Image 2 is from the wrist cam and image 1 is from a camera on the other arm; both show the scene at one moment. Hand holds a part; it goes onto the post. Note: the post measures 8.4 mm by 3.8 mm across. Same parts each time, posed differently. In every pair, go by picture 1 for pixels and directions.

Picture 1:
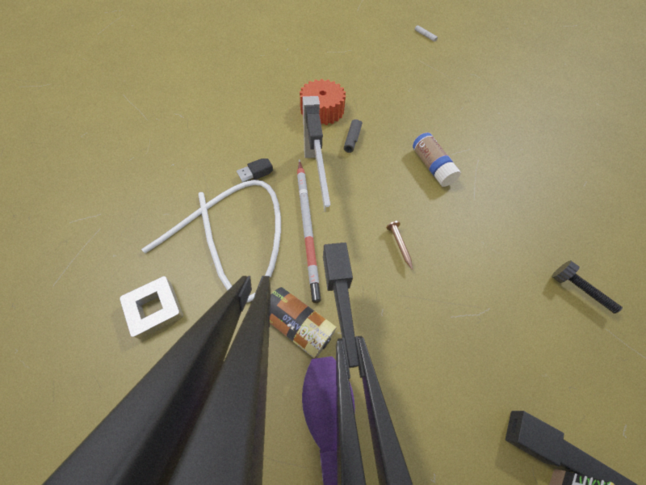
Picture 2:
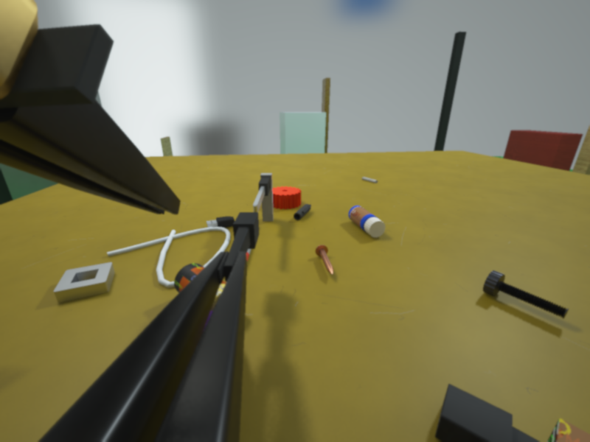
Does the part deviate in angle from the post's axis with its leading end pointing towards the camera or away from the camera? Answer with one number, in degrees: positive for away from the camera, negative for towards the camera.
0
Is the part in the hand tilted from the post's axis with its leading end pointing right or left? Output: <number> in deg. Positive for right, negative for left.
0
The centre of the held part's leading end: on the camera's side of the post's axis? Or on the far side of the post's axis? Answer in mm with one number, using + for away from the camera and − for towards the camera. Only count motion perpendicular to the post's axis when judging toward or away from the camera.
0.0
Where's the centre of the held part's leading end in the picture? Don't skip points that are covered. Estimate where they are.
(334, 250)
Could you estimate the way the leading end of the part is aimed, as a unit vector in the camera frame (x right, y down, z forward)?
[-0.13, -0.87, 0.48]

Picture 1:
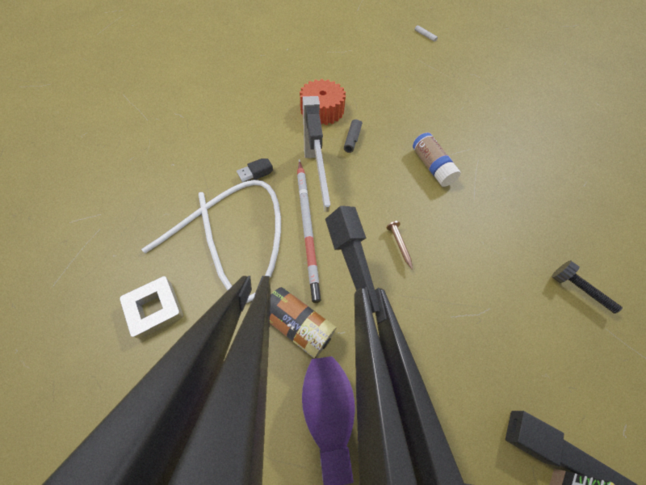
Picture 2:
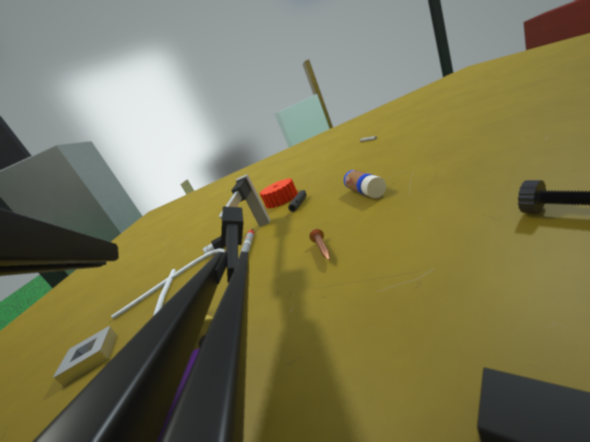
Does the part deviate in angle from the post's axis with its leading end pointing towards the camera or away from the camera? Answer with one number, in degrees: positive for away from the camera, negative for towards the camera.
-10
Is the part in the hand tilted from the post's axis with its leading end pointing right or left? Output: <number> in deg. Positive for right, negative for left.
-7
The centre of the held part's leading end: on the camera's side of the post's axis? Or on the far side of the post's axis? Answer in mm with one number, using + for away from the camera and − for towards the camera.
+1.6
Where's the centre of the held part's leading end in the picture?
(339, 212)
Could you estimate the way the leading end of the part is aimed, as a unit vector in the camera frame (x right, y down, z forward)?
[-0.27, -0.91, 0.33]

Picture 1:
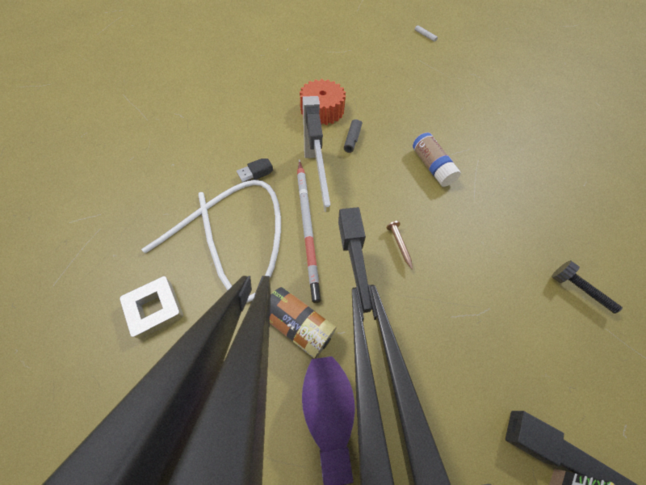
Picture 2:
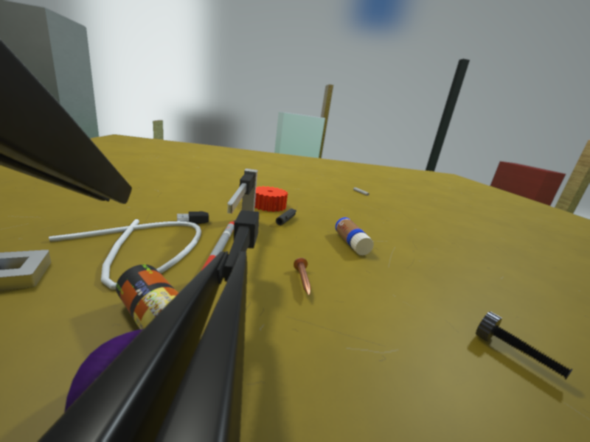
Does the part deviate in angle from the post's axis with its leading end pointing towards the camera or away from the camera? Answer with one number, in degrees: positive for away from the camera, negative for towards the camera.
-1
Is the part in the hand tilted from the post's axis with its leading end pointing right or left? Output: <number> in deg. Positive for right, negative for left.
0
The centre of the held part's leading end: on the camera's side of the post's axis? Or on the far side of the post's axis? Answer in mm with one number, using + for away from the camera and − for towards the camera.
+11.7
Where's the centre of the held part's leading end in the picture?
(348, 215)
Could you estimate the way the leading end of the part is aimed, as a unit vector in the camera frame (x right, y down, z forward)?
[-0.13, -0.88, 0.46]

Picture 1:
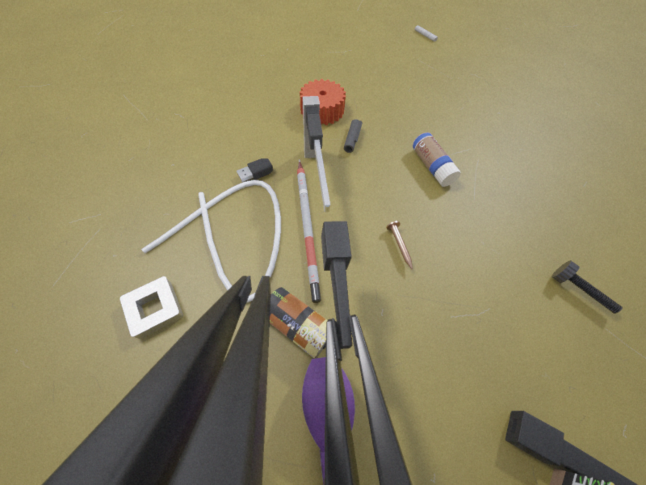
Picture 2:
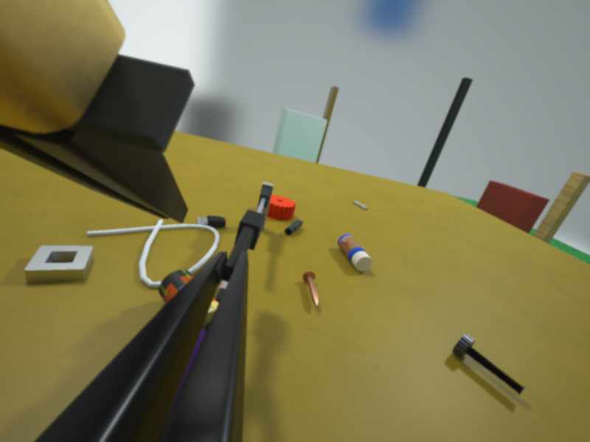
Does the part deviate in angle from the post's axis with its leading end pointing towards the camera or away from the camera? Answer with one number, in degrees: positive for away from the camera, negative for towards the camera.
0
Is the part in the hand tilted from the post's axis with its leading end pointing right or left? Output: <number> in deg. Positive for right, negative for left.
+3
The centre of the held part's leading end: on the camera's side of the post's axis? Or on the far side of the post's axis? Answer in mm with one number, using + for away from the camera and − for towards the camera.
-12.6
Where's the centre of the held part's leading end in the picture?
(333, 229)
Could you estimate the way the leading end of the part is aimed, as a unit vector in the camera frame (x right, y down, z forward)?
[-0.07, -0.88, 0.47]

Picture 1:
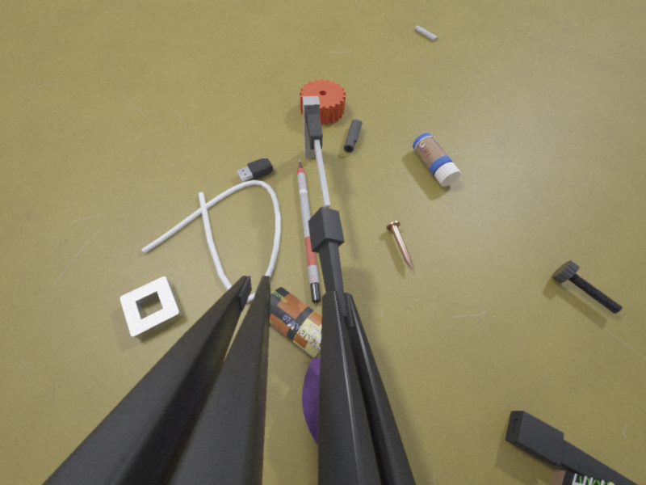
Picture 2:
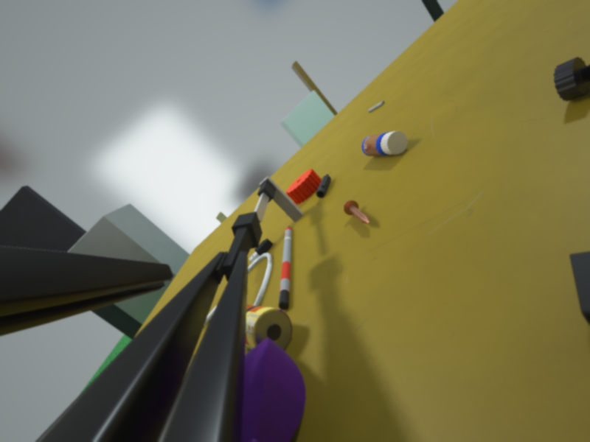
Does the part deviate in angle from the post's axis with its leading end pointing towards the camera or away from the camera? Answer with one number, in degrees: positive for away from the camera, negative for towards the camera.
+1
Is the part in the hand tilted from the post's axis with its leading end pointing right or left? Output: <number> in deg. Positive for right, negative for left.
0
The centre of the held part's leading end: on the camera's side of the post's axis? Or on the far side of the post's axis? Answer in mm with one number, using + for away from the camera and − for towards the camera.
-2.1
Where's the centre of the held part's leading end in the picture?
(323, 216)
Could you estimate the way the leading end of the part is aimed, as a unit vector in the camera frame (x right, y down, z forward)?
[-0.13, -0.86, 0.49]
